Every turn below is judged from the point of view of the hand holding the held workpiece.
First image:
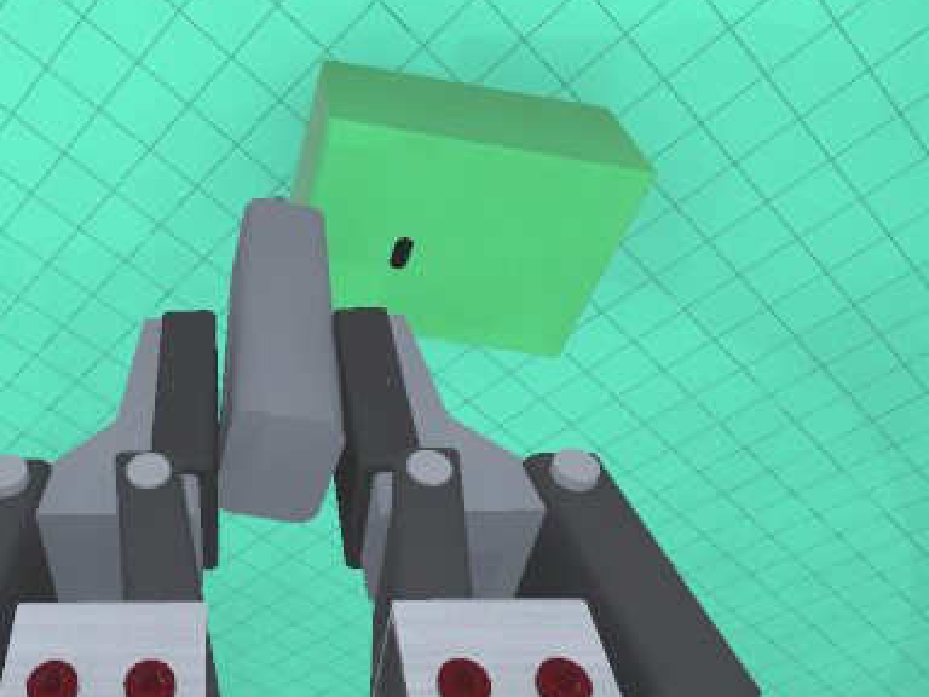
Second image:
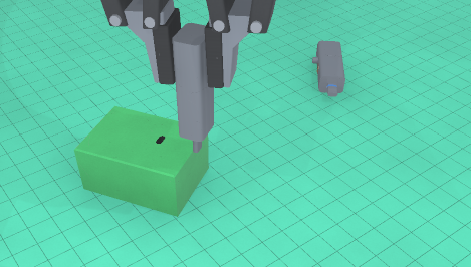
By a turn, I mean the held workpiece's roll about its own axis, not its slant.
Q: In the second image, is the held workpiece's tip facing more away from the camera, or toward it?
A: away

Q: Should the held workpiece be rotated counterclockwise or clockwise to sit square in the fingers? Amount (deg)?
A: counterclockwise, 11°
